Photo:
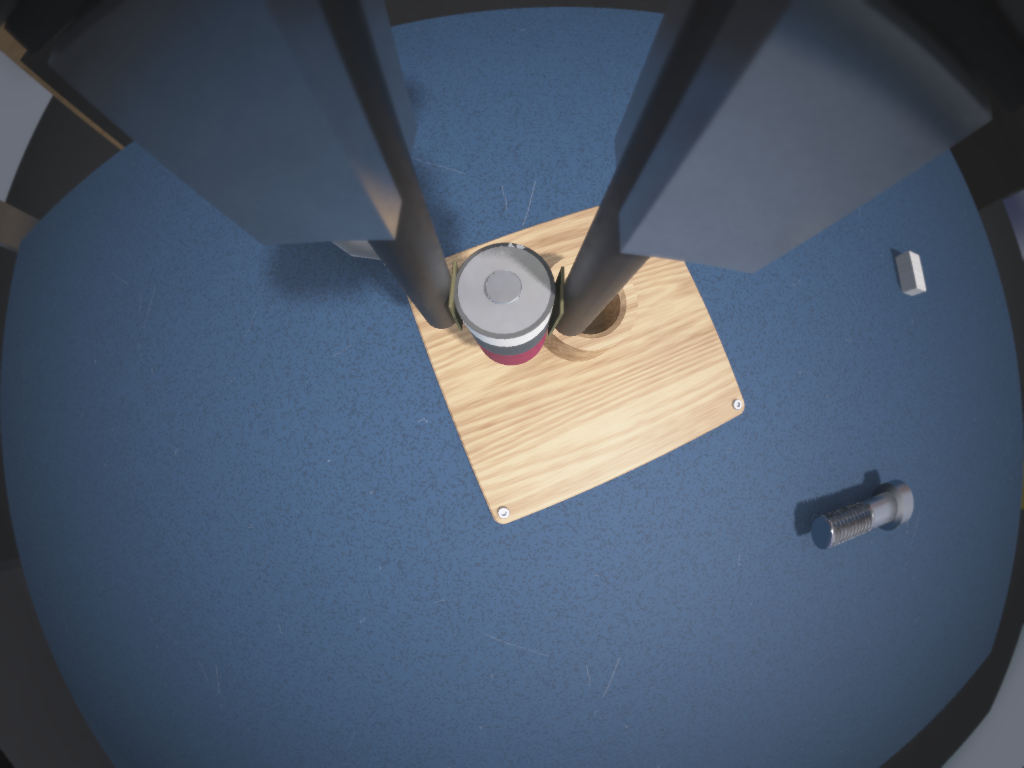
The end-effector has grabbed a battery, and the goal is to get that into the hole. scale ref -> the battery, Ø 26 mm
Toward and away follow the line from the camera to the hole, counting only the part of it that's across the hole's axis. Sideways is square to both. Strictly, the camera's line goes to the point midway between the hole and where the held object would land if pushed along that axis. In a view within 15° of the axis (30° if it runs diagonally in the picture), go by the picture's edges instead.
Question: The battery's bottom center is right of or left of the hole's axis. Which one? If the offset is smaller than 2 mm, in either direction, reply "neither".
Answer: Left
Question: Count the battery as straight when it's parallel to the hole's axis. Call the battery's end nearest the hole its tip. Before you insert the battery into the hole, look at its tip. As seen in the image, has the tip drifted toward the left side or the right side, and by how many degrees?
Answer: The right side, 2 degrees
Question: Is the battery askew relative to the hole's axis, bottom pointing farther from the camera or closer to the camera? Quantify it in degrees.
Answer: 1 degree farther
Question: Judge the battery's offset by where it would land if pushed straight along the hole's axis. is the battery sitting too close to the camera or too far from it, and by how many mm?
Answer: too close to the camera, 23.8 mm
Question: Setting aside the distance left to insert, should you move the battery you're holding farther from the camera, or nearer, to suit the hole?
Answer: Farther
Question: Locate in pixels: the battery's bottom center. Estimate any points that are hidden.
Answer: [511, 331]
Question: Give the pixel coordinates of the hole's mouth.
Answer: [589, 300]
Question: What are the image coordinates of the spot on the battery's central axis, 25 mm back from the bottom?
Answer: [508, 313]
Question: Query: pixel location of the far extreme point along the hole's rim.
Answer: [600, 272]
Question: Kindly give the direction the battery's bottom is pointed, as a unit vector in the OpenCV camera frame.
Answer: [0.02, 0.10, 0.99]
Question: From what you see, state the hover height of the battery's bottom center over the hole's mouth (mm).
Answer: 2.0
